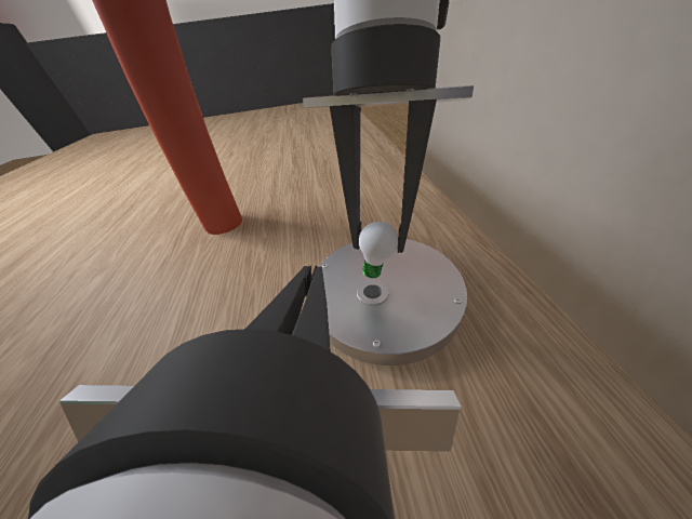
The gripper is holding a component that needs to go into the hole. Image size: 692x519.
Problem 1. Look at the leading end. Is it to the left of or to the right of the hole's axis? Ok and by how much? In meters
0.0000 m

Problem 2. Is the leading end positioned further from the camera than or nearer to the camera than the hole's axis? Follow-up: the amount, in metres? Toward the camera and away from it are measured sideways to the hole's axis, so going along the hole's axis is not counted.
Further, 0.0005 m

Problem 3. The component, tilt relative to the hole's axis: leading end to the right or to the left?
Left

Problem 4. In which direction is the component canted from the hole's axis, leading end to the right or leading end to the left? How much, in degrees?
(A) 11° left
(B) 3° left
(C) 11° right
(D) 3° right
A

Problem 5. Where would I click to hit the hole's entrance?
(372, 291)

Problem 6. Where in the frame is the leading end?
(371, 272)

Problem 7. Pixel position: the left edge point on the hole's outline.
(363, 291)

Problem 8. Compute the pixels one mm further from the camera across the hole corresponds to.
0.8

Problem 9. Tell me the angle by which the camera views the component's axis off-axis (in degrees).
44°

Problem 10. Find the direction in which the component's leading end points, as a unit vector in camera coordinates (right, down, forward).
[-0.08, 0.72, 0.69]

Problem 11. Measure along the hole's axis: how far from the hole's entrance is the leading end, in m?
0.0258 m

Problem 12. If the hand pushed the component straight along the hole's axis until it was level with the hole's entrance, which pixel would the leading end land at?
(372, 291)
